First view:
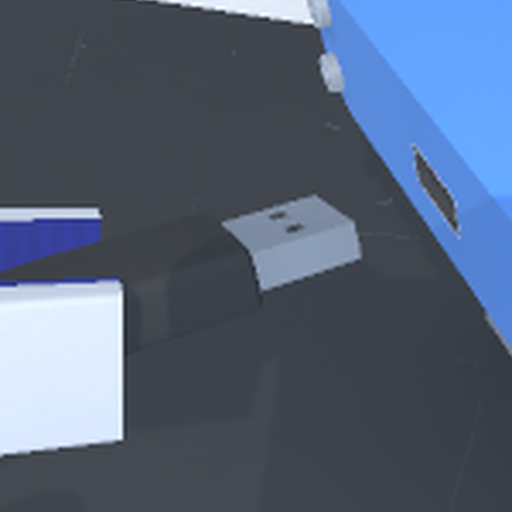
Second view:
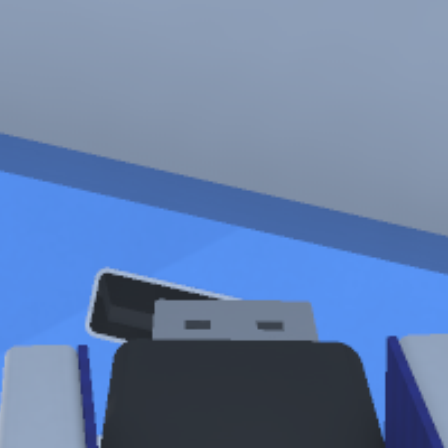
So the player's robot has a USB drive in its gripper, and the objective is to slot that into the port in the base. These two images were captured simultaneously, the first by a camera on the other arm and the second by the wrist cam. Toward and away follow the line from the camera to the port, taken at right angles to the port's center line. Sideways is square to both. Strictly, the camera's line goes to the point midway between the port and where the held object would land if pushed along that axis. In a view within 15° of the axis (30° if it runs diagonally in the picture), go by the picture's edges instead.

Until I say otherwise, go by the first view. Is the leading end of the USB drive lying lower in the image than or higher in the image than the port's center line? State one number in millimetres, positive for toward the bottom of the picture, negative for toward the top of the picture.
0.6
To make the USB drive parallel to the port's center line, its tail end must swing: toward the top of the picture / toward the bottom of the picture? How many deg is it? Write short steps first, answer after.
Leading end at x=338, y=225
20 mm back along its center line: x=159, y=281
If it were straight, that would be at x=157, y=283
The difference has a component of 1.1 px toward the top of the picture
At about 9.45 px/mm, that's 1.1 / 9.45 = 0.1 mm
Its tail end leans asin(0.1 / 20) = 0° that way
Final answer: 0°
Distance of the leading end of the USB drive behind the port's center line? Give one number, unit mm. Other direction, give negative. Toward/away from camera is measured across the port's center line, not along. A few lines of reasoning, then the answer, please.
The first view: leading end at x=338, y=225, port at x=435, y=189
The second view: leading end at x=233, y=328, port at x=167, y=318
Let g be the gap along the axis, d the offset away from the first view's camera, and s the offset downward in the first view
s ≈ 0.6 mm
In the first view it looks 11.6 mm out along the axis: 0.97 g + 0.23 d = 11.6
In the second view it looks 4.6 mm across the axis (right is positive): 1.0 d - 0.08 s = 4.6
Solving: g = 10.9 mm, d = 4.6 mm
Final answer: 4.6
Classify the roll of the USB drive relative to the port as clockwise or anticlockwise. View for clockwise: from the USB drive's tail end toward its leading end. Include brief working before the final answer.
Across its leading end, its midline runs from x=335, y=207 to x=342, y=243
Matched to the port, that would run from x=337, y=209 to x=340, y=241
So it's rolled about 15° anticlockwise
Final answer: Anticlockwise
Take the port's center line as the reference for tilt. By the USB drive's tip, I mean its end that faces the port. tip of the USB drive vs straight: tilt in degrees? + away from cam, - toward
+8°
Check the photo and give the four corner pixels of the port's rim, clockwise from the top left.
x=412, y=143, x=454, y=199, x=459, y=237, x=418, y=180
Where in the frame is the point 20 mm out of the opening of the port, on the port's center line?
x=260, y=245
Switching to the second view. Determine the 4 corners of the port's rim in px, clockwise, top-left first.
x=101, y=270, x=247, y=305, x=234, y=365, x=88, y=331
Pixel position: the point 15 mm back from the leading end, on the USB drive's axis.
x=238, y=406
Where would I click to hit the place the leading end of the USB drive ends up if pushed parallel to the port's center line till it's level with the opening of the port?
x=215, y=289
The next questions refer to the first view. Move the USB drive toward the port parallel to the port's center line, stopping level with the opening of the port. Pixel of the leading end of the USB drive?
x=428, y=197
